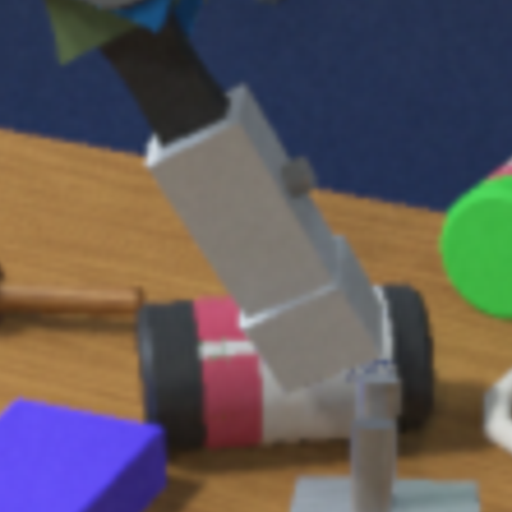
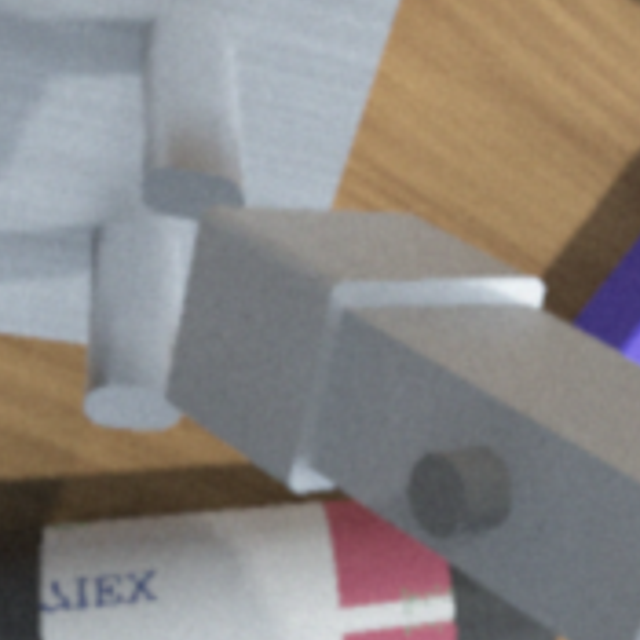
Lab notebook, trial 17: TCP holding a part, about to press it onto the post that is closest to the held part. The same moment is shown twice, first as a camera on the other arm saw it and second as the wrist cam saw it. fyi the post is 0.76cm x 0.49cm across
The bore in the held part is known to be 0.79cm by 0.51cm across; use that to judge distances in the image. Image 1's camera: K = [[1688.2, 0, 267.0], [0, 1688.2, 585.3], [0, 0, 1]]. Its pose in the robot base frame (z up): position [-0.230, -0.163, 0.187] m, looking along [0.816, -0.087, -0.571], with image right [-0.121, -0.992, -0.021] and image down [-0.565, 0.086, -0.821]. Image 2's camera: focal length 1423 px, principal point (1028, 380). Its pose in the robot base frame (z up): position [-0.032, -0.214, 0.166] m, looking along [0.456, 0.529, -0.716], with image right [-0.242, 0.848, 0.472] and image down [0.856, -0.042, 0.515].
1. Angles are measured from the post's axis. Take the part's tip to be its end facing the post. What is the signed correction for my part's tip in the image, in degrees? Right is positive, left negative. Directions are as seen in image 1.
-27°
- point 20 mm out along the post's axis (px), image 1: (375, 313)
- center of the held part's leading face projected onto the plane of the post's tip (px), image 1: (333, 423)
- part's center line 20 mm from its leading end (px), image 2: (462, 403)
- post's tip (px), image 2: (193, 196)
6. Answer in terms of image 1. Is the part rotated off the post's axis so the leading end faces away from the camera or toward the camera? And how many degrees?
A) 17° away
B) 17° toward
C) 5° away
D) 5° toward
A
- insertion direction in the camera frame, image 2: [-0.40, -0.64, 0.66]
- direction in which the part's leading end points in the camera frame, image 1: [0.48, 0.66, 0.58]
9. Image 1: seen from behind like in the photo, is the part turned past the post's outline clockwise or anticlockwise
clockwise
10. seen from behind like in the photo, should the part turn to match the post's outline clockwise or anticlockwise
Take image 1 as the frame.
anticlockwise
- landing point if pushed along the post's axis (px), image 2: (286, 210)
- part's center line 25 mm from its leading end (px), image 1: (264, 236)
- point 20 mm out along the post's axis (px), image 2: (198, 344)
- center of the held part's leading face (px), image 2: (296, 304)
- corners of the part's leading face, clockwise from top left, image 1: (288, 342), (384, 302), (383, 357), (283, 397)
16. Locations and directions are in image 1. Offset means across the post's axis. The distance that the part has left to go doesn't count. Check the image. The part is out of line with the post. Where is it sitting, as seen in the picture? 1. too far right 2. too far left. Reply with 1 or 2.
2
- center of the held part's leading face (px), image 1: (334, 349)
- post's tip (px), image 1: (373, 423)
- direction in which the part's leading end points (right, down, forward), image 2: [-0.83, -0.39, 0.41]
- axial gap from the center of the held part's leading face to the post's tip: 13 mm
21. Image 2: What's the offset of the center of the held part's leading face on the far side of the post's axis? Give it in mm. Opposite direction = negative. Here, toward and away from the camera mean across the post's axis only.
+1
